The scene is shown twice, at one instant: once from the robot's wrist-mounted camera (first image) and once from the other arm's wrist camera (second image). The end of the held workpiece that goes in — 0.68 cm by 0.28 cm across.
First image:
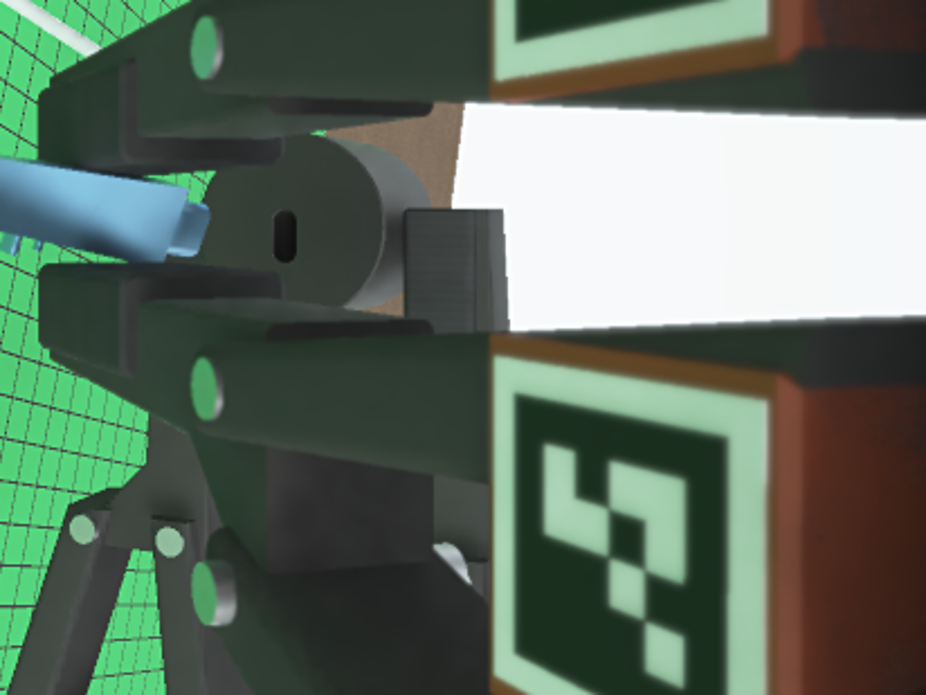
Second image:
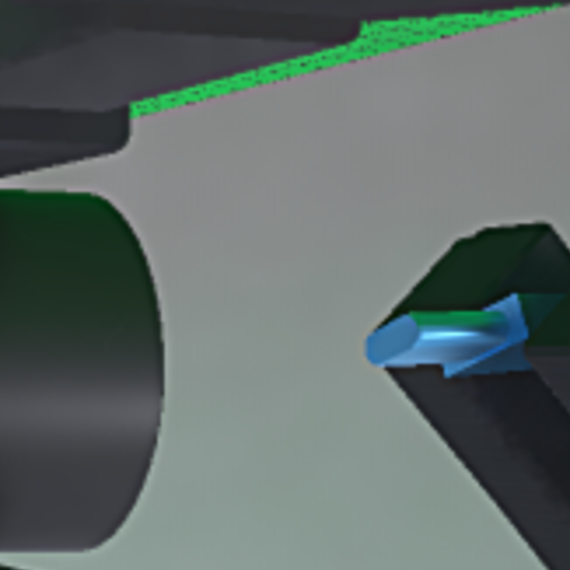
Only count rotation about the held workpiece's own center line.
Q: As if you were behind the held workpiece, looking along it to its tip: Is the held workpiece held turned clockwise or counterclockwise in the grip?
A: clockwise
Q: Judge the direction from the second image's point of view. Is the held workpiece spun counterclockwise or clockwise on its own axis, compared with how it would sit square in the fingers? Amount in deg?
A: 19 degrees counterclockwise
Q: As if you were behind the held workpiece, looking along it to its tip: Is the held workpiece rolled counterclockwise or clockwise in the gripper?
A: clockwise
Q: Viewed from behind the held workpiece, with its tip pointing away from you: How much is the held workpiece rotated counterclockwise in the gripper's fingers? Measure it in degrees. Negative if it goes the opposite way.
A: -19
